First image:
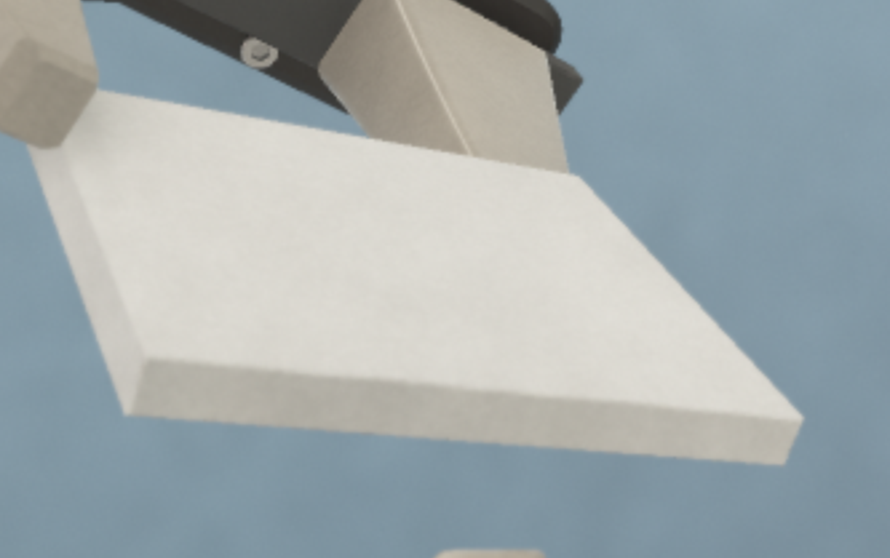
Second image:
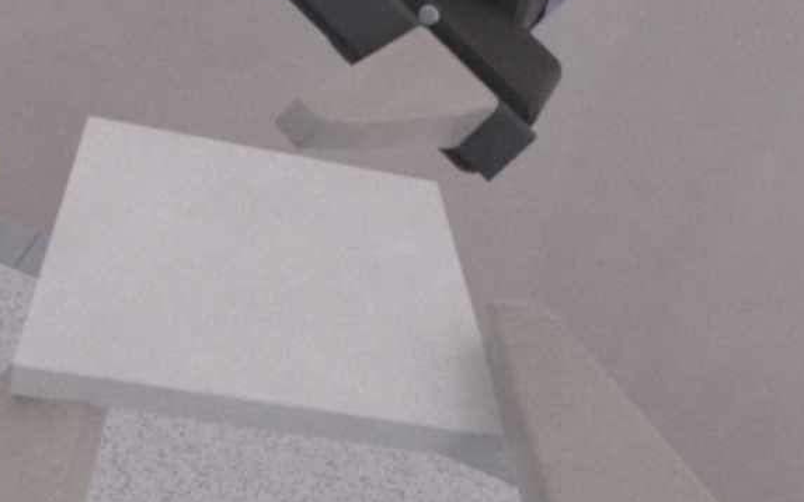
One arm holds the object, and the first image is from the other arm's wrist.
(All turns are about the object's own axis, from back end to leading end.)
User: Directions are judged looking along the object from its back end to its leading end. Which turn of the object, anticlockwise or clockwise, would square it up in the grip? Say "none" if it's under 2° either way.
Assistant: Anticlockwise
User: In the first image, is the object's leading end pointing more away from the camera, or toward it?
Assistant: Toward
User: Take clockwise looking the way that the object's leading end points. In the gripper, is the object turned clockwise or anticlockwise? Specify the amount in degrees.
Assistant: Clockwise, 14.5°
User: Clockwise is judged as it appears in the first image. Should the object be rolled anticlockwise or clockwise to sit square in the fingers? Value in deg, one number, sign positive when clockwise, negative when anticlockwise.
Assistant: +14.5
